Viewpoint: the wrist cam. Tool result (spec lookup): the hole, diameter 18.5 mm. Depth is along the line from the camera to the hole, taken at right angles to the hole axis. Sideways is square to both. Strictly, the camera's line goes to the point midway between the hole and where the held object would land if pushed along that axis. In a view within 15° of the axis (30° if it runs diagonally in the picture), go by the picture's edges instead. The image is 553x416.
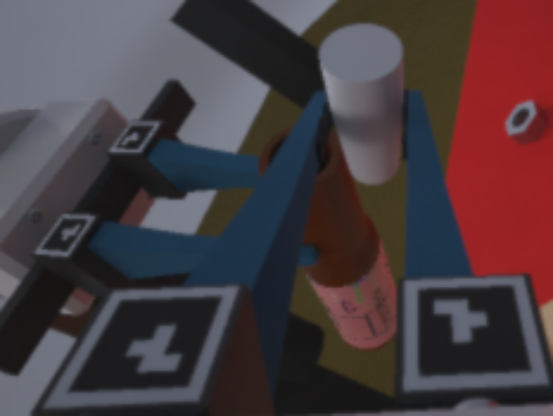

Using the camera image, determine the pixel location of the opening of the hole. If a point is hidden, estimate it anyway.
(299, 155)
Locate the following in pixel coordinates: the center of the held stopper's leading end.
(374, 163)
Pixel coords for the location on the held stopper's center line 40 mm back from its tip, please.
(362, 64)
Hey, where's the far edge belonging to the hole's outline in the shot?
(292, 132)
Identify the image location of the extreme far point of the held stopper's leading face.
(366, 145)
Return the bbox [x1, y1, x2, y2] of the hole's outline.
[267, 130, 331, 183]
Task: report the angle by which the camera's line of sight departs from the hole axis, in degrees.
39°
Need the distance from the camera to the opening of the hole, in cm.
17.0 cm
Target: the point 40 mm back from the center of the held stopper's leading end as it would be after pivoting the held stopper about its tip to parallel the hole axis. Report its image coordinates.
(347, 65)
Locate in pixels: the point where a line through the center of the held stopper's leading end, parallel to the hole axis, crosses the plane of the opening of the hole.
(374, 165)
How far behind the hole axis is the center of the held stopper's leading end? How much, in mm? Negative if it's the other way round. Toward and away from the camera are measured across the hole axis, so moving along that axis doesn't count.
-12.5
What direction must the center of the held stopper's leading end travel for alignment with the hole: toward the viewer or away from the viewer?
Away
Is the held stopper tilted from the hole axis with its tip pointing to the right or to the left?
Left
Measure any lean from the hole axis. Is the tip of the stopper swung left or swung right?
It's swung left.
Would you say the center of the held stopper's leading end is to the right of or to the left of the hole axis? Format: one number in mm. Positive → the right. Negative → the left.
+18.8
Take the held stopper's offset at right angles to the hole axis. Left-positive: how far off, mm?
-18.8 mm
